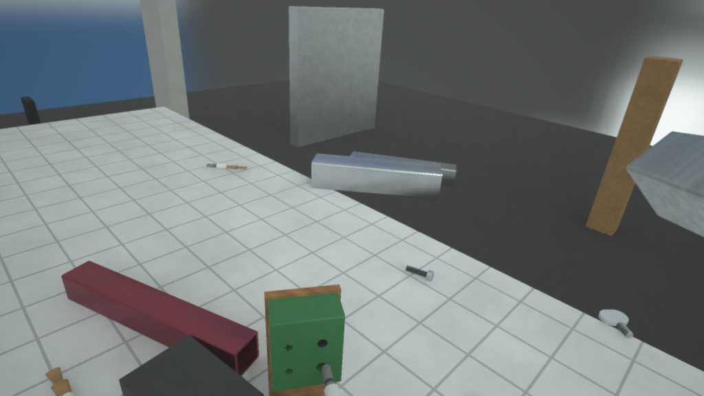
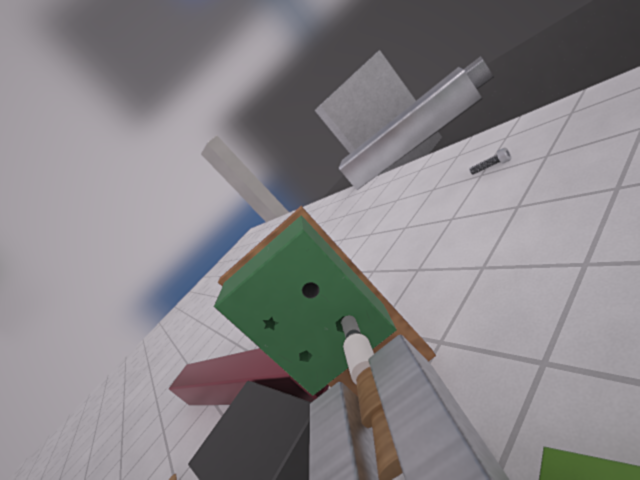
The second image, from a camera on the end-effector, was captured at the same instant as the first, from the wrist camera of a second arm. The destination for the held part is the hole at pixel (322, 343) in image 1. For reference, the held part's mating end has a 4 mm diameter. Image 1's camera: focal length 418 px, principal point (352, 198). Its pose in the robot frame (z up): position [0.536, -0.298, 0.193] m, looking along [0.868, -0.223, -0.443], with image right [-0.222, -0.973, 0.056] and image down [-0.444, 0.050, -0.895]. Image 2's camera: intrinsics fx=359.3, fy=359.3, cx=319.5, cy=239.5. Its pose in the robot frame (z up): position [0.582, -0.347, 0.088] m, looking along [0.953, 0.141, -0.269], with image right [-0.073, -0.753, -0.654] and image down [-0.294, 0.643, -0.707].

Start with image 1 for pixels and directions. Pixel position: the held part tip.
(325, 367)
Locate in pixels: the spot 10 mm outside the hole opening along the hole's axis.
(326, 361)
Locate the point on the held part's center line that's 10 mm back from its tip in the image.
(330, 385)
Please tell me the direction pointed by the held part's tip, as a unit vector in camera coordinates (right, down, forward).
[-0.25, -0.42, 0.87]
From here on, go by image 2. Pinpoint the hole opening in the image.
(310, 290)
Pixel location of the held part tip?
(348, 321)
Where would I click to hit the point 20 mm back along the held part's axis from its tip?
(363, 365)
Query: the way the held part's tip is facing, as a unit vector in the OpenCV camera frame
[-0.08, -0.26, 0.96]
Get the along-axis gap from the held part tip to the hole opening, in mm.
1
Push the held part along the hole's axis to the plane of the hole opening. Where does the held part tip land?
(348, 319)
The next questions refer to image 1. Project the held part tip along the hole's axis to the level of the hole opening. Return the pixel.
(325, 365)
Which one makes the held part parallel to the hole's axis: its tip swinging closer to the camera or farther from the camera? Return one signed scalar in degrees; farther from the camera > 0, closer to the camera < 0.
-1
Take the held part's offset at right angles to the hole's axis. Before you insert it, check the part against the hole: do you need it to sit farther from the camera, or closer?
Closer
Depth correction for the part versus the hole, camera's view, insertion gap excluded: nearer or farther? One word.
nearer
